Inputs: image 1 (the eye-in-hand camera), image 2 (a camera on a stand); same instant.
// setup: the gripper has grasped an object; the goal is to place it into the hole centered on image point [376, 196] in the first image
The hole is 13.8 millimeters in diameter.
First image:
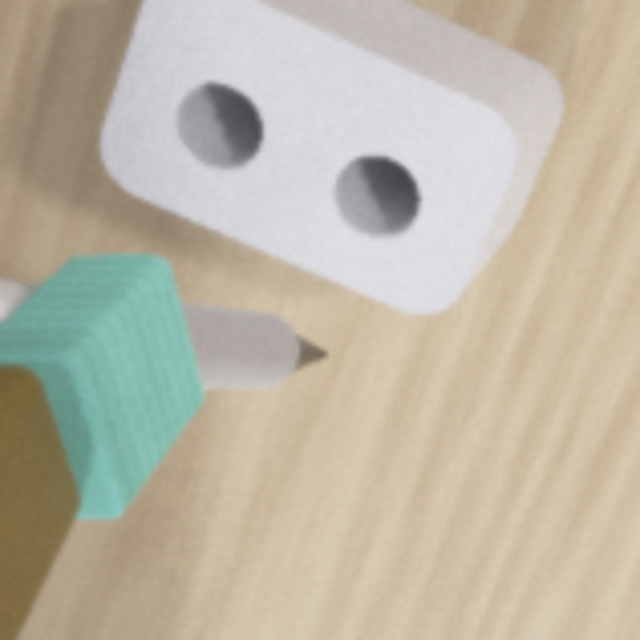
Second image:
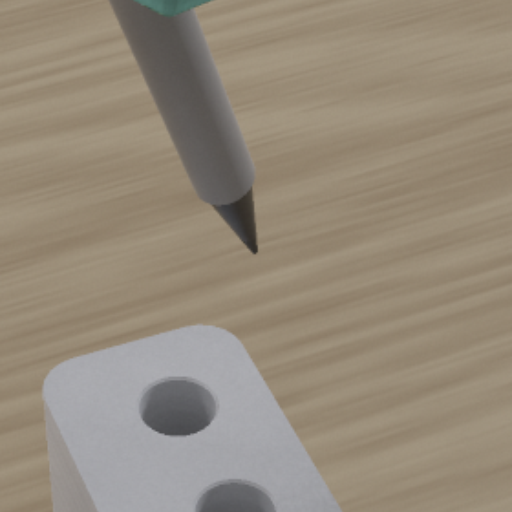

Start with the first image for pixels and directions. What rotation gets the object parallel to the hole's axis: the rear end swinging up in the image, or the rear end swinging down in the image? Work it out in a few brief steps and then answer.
Leading end at (324, 354)
30 mm back along its center line: (235, 349)
If it were straight, that would be at (241, 440)
The difference has a component of 85.3 px up in the image
At about 7.36 px/mm, that's 85.3 / 7.36 = 11.6 mm
Its rear end leans asin(11.6 / 30) = 23° that way, so its leading end points down in the image
Final answer: Down
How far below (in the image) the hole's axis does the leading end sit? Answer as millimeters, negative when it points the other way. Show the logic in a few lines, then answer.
Leading end at (324, 354), hole at (376, 196)
Gap along the axis ≈ 25.4 mm
Pushed straight in, it lands at (378, 298)
Its miss has a component of 102.6 px down in the image
Scale that way ≈ 5.89 px/mm
Offset = 102.6 / 5.89 = 17.4 mm
Final answer: 17.4
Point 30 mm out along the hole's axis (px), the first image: (309, 251)
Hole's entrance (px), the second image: (177, 405)
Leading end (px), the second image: (254, 251)
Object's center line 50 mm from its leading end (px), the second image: (178, 68)
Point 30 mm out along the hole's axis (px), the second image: (178, 277)
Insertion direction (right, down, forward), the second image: [0.02, 0.61, 0.79]
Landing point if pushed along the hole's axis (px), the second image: (249, 358)
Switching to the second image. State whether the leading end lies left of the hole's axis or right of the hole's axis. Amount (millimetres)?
Right, 12.6 mm
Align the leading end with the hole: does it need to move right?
No
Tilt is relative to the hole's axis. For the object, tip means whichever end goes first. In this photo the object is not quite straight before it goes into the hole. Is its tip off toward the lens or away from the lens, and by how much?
Away from the lens, 18°
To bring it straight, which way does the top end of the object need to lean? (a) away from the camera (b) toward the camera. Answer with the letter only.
a
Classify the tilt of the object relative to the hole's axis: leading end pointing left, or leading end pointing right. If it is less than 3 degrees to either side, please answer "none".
Right
